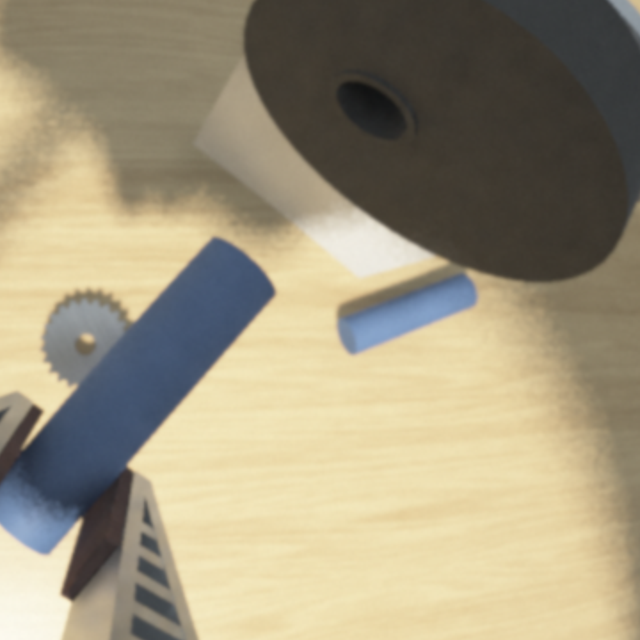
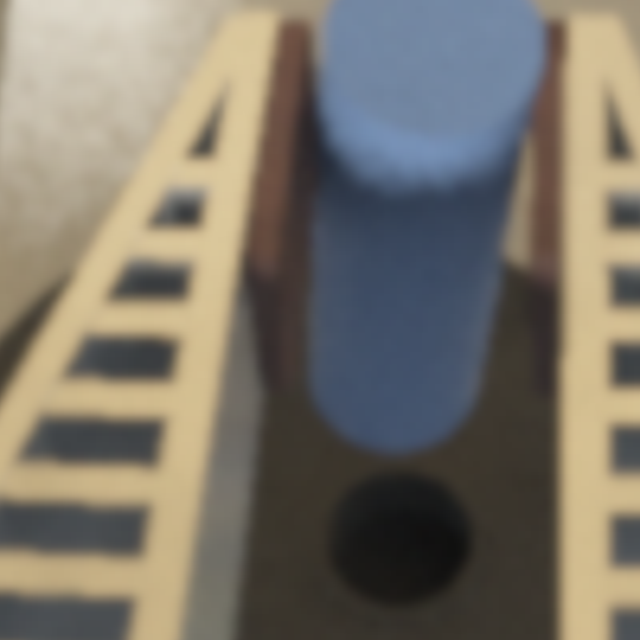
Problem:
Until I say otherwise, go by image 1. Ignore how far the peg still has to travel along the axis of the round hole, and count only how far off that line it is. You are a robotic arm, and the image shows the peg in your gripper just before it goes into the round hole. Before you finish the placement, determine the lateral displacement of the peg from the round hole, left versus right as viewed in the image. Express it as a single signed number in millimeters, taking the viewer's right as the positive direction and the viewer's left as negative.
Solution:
-1.6 mm

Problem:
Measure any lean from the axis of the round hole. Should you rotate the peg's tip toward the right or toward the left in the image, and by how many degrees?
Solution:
Toward the left, 5°

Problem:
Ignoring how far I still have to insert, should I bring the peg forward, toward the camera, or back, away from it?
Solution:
I should bring it forward.

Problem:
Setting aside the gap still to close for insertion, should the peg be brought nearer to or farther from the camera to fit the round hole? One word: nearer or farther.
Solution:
nearer
